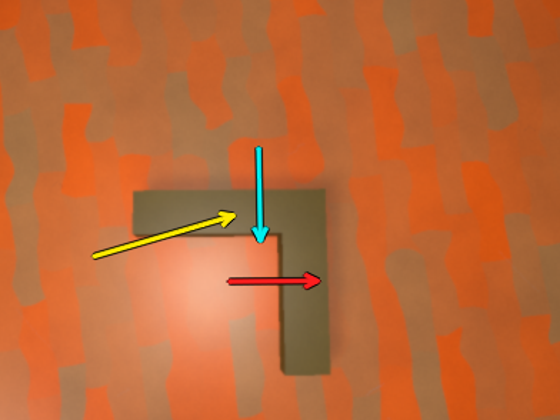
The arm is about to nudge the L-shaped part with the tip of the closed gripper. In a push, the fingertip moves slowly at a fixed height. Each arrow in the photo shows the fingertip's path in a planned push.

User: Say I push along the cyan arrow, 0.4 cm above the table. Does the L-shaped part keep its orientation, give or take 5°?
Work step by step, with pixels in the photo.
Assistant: The push goes from (258, 148) to (260, 240).
In the photo, it goes mostly down.
The center of mass is at (259, 250).
The push's line passes through the center of mass.
Pushing down, through the center of mass, slides it with almost no turn.
Answer: Yes.
